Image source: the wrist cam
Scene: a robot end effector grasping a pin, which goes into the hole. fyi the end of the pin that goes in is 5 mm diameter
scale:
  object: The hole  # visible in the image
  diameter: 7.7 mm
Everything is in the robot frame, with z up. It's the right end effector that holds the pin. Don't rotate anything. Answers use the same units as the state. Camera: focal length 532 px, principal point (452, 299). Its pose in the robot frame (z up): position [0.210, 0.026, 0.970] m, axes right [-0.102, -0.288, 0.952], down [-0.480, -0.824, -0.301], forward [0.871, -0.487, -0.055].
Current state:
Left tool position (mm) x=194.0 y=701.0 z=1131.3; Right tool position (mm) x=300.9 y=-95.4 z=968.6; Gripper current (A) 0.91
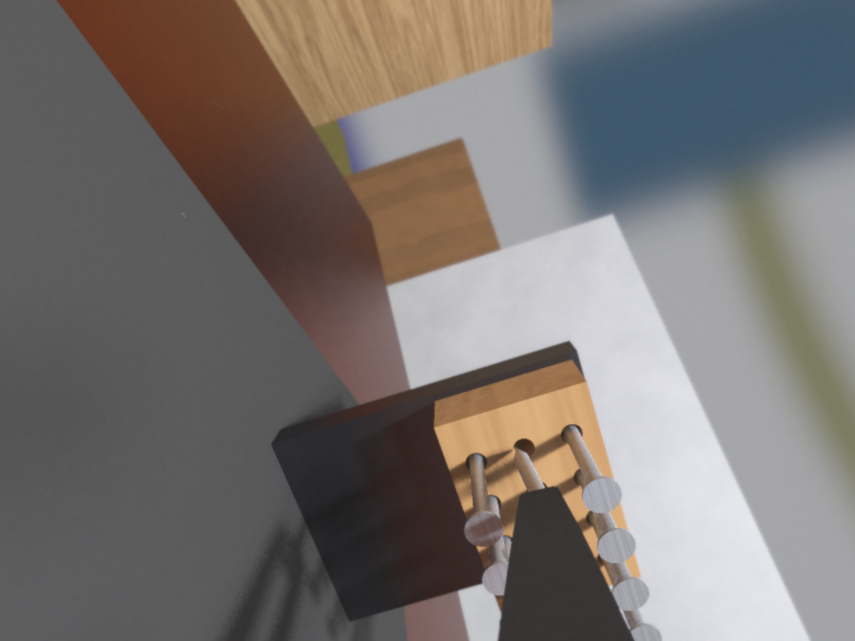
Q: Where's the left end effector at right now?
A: x=194.0 y=701.0 z=1131.3

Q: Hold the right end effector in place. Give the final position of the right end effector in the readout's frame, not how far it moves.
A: x=300.9 y=-95.4 z=968.6

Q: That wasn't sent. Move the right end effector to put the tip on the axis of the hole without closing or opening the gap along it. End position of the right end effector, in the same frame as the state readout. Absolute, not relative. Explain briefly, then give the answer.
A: Now at x=300.9 y=-95.4 z=968.6
Move by x=-0.3 y=-1.0 z=2.4
x: 300.9 - 0.3 = 300.6
y: -95.4 - 1.0 = -96.4
z: 968.6 + 2.4 = 971.0
=> x=300.6 y=-96.4 z=971.0

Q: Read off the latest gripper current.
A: 0.91 A
